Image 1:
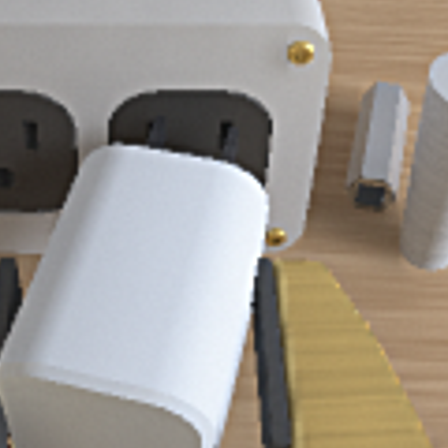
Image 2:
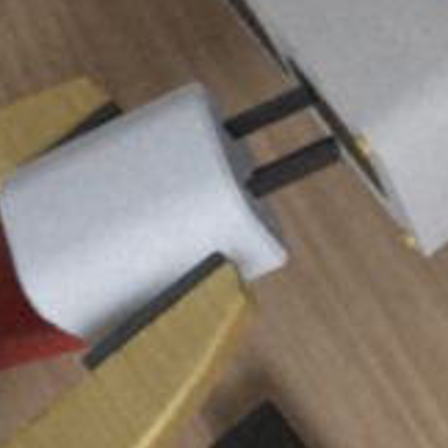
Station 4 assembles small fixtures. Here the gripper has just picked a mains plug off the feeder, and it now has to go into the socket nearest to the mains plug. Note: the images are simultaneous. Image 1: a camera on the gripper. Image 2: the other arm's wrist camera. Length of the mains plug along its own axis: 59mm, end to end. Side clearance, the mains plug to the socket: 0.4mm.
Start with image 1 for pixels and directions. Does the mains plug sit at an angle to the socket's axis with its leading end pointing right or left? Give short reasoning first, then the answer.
Leading end at (196, 153)
50 mm back along its center line: (119, 396)
If it were straight, that would be at (209, 399)
The difference has a component of 90.3 px left
At about 7.13 px/mm, that's 90.3 / 7.13 = 12.7 mm
Its back end leans asin(12.7 / 50) = 15° that way, so its leading end points right
So: right
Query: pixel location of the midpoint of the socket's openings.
(189, 156)
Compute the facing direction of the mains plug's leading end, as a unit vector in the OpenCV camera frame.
[0.25, -0.61, 0.75]
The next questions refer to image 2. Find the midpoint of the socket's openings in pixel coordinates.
(337, 127)
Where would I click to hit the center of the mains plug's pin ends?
(330, 132)
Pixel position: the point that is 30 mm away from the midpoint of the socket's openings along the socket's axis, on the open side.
(206, 226)
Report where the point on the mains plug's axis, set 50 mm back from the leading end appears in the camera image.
(88, 247)
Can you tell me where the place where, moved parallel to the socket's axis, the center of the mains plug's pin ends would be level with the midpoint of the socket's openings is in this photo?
(338, 126)
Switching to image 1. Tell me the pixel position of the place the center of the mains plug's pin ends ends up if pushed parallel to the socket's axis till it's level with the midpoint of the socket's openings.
(196, 146)
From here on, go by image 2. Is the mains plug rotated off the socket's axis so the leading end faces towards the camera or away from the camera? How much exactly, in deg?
towards, 8 deg
